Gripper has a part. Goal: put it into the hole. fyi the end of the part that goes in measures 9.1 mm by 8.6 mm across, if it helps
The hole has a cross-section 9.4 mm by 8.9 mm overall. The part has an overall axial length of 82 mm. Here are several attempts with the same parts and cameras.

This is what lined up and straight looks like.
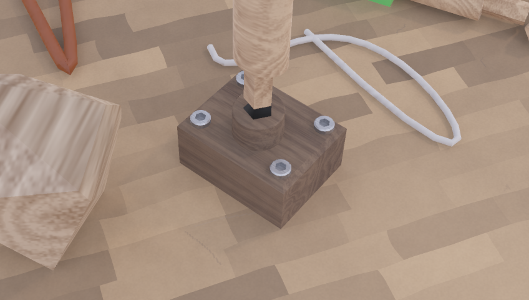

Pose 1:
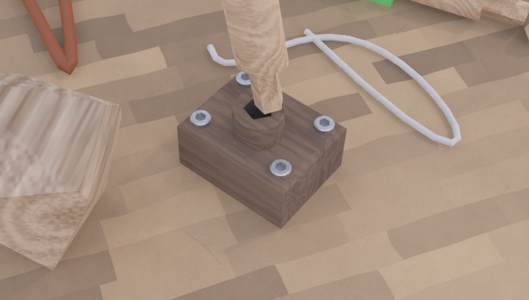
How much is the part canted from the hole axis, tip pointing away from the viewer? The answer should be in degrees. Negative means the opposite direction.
-8
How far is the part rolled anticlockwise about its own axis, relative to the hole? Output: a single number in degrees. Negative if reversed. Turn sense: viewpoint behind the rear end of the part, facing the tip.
-3
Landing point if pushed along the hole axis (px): (270, 107)

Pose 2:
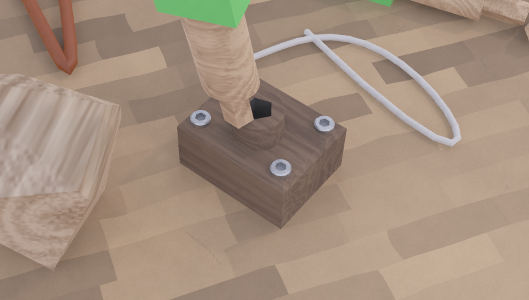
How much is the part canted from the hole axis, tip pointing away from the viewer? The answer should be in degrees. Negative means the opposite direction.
6
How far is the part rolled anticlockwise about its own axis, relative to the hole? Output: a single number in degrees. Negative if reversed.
16
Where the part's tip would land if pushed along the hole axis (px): (239, 118)

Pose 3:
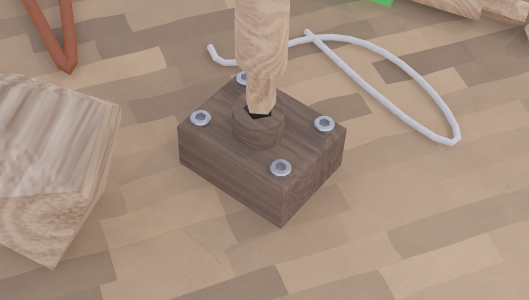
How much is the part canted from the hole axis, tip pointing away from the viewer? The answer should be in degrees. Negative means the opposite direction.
-7
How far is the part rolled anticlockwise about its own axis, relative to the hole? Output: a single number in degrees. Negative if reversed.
-23
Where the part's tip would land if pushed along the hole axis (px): (259, 121)

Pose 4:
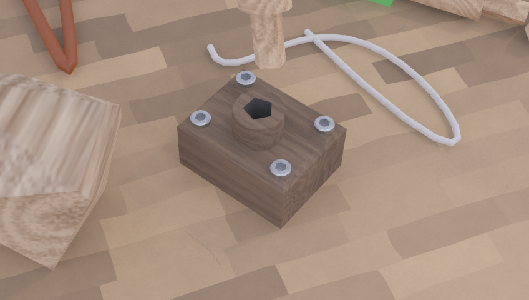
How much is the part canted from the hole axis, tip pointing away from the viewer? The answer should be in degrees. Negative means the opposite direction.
-25
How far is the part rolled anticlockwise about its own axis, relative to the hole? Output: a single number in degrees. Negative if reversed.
-17
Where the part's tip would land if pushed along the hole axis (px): (268, 114)

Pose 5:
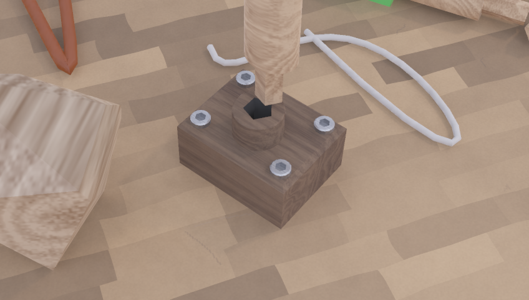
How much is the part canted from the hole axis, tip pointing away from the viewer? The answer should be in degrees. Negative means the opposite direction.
-1
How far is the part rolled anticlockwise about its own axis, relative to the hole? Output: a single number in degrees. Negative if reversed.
0
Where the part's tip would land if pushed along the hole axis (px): (269, 96)

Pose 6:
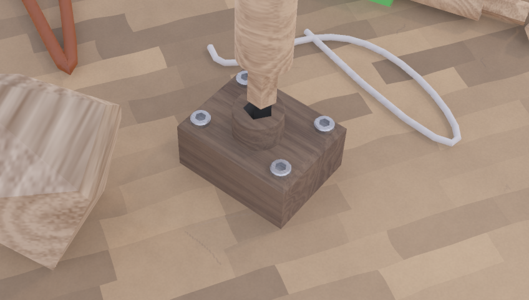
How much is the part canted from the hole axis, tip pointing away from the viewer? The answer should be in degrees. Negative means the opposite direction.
0
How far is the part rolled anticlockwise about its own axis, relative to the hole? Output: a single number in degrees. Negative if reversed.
15
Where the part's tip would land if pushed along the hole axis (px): (261, 106)

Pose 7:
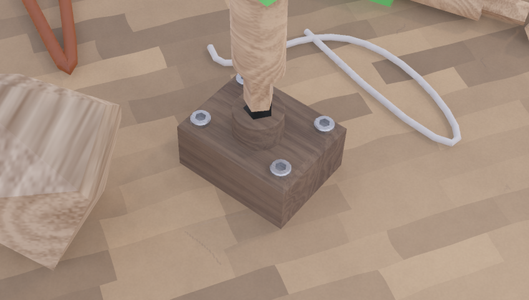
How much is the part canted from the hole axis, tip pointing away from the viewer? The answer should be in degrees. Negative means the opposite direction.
3
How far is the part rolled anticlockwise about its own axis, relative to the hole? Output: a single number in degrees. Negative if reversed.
-9
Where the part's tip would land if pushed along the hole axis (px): (258, 108)
